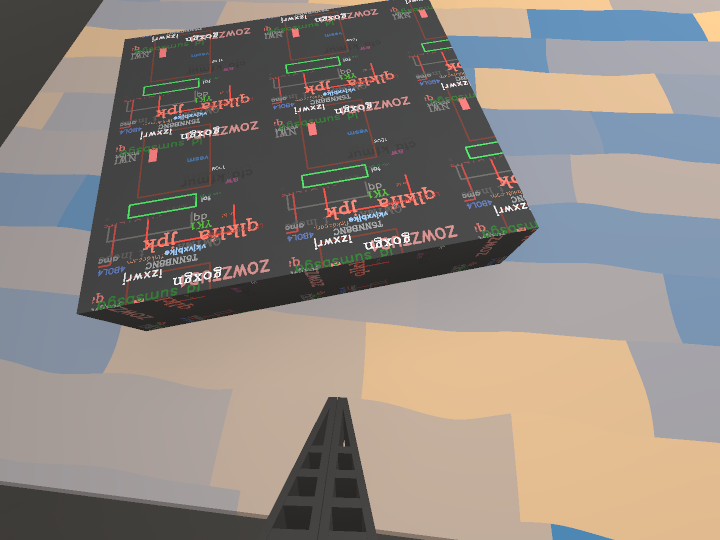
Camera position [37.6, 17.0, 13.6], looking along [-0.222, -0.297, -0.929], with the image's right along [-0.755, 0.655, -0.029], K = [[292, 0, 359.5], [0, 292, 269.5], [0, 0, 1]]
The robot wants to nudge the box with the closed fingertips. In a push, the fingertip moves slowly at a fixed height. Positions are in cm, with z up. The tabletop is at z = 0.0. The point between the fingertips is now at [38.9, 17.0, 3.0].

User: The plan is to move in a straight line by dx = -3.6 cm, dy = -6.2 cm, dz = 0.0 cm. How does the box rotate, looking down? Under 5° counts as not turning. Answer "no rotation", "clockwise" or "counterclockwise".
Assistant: no rotation

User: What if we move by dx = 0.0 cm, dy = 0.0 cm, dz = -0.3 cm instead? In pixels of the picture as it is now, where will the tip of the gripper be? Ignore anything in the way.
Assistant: [339, 411]

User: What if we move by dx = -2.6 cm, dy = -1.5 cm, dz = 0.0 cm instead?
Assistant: [367, 326]

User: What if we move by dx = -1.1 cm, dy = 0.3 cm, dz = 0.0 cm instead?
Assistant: [369, 397]
